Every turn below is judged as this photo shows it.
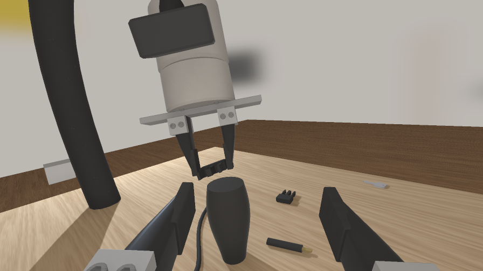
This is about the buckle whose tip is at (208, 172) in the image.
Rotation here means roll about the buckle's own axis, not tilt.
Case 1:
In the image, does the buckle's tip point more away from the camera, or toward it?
Toward
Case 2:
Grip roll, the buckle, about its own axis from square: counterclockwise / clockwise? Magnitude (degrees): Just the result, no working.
Counterclockwise, 9°
